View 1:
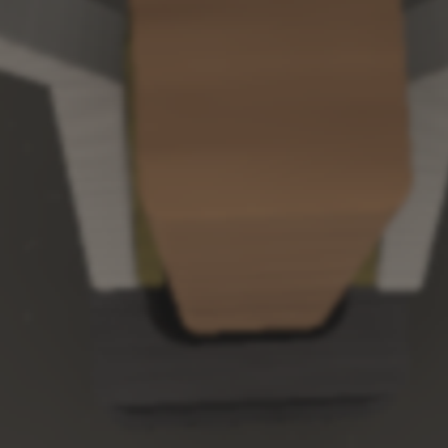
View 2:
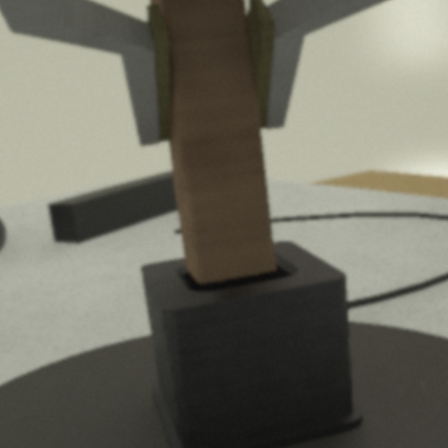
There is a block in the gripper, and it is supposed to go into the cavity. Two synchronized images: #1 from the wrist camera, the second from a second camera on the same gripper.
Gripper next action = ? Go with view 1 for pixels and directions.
Move the block 1.8 mm up in the image. Then slide it straight in.
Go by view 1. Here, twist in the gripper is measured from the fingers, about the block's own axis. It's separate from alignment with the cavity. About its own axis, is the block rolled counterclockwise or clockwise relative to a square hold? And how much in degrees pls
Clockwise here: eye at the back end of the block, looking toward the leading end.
Counterclockwise, 3°
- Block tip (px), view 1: (252,258)
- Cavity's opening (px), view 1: (244,244)
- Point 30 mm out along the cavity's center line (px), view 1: (247,199)
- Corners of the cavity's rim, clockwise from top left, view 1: (151,162), (329,153), (339,328), (159,336)
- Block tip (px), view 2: (229,268)
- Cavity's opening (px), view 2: (235,270)
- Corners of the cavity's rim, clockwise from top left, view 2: (178,267), (267,251), (298,273), (196,292)
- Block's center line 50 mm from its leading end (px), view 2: (199,32)
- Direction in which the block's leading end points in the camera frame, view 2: [0.13, 0.96, 0.26]
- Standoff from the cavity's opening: 0.2 mm
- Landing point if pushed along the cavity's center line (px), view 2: (229,268)
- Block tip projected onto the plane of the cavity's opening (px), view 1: (252,258)
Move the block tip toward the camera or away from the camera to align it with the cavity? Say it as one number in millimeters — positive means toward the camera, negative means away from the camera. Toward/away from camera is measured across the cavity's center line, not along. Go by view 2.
1.6
